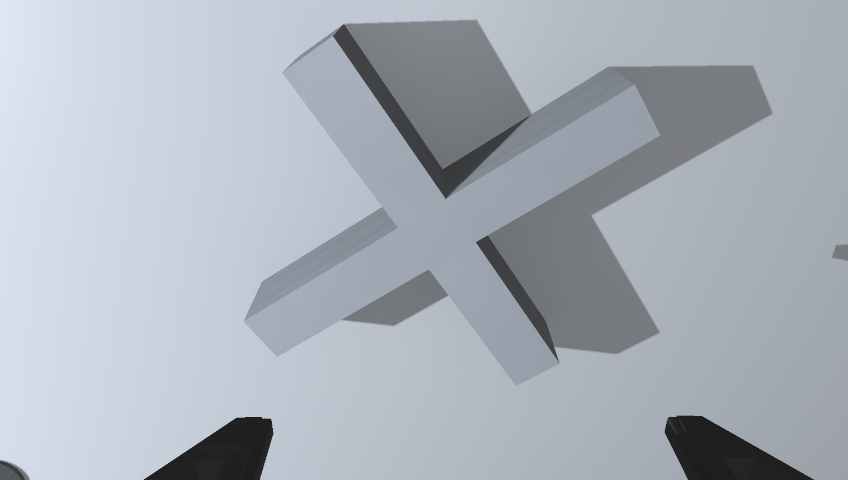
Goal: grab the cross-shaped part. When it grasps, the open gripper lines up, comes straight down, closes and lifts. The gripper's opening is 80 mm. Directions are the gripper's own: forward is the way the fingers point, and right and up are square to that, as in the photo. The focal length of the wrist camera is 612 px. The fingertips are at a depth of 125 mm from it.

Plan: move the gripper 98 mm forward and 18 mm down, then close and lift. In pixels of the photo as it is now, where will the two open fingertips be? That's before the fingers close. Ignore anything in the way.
(336, 268) and (558, 268)

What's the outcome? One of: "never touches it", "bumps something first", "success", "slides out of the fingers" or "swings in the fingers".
bumps something first
